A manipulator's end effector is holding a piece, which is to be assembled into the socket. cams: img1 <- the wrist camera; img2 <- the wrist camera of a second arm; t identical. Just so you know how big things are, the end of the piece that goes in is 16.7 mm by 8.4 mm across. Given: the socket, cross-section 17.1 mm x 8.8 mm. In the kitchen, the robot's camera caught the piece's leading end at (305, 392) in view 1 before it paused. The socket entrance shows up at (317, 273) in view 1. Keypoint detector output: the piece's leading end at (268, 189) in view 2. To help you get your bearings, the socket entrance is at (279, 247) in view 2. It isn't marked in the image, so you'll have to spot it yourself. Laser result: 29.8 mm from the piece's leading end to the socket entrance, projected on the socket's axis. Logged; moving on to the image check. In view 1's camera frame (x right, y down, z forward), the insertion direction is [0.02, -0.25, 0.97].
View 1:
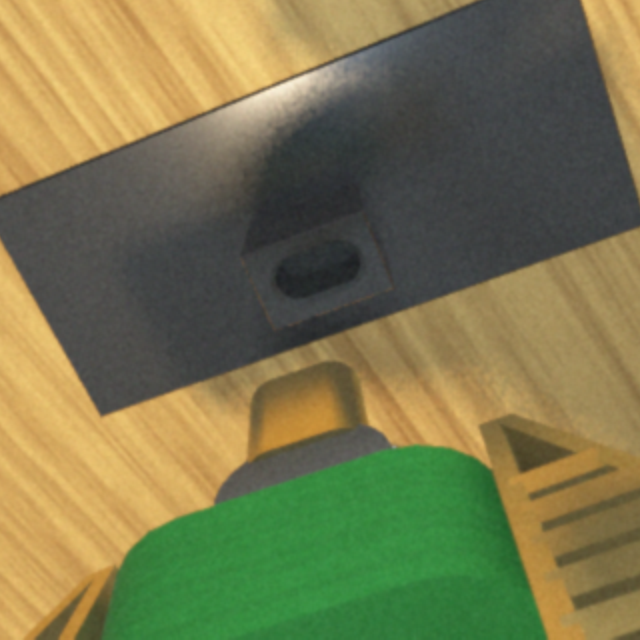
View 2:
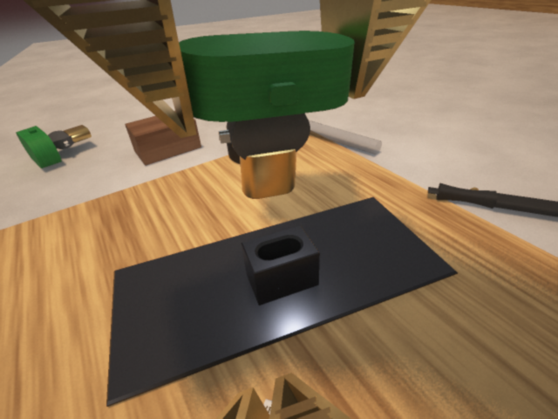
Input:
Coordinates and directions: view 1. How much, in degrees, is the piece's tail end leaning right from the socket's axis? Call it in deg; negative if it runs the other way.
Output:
4.0
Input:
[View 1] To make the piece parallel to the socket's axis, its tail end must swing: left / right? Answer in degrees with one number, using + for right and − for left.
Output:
-4.0
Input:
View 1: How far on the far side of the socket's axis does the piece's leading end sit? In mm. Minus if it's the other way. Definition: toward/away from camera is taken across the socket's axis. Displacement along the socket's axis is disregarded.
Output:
5
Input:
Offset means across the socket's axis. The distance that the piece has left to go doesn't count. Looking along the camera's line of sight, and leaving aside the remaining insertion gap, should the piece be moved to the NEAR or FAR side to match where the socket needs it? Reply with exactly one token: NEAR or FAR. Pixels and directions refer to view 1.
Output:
NEAR
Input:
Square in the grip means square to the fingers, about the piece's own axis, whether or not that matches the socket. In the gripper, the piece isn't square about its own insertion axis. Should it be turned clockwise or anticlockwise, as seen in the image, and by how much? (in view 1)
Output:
anticlockwise, 6.4°
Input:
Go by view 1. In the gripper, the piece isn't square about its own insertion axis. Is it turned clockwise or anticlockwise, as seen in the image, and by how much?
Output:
clockwise, 6.4°
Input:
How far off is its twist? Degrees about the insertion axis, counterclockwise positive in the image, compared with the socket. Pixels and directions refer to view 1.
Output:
-2.9
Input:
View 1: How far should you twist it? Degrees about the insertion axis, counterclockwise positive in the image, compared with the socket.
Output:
+2.9
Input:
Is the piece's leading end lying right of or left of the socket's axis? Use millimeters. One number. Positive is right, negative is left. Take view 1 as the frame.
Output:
-1
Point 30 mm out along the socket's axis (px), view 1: (316, 362)
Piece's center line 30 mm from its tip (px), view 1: (317, 583)
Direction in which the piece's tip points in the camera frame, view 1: [-0.05, -0.27, 0.96]
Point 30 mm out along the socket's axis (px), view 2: (274, 179)
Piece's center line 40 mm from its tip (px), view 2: (267, 49)
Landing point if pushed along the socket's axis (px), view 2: (274, 256)
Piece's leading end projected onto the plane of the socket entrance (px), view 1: (309, 297)
